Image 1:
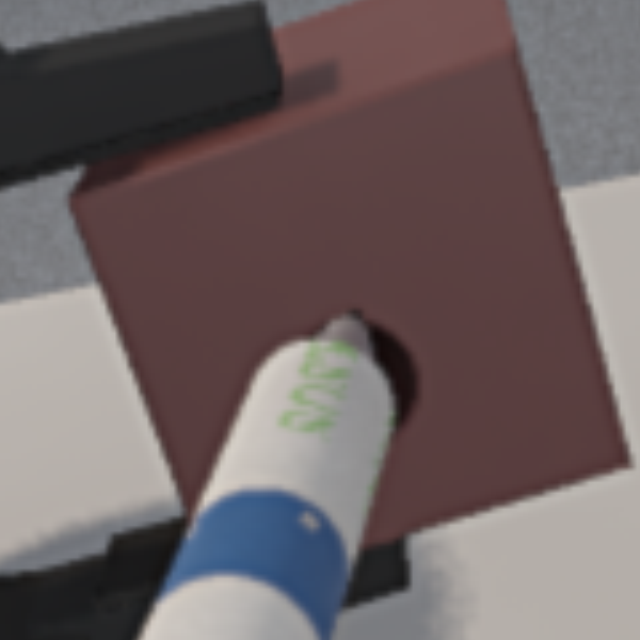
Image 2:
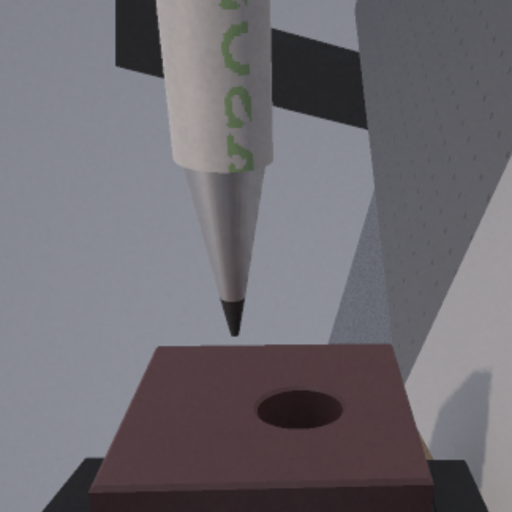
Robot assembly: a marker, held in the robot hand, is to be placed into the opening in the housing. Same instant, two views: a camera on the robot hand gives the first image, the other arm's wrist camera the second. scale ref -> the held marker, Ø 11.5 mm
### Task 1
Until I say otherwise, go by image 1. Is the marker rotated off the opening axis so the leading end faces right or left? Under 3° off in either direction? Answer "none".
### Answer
right
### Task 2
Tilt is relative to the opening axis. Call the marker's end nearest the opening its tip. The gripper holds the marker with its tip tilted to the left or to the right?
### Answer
The tip is tilted to the right.
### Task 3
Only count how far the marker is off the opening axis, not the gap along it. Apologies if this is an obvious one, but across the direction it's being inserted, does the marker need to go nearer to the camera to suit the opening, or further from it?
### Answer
further
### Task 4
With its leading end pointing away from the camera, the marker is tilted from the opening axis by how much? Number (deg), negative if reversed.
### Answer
-4
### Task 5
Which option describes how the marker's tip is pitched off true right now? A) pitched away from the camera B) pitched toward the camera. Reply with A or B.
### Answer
B
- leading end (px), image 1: (355, 314)
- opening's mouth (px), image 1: (351, 387)
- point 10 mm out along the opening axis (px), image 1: (349, 420)
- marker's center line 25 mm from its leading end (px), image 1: (318, 419)
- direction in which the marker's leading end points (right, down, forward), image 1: [0.14, -0.54, 0.83]
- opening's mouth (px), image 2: (300, 406)
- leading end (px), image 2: (234, 334)
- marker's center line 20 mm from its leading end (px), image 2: (225, 184)
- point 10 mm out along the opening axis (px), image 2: (298, 340)
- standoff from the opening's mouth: 9.5 mm
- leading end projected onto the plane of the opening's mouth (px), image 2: (239, 396)
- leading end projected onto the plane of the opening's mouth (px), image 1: (357, 287)
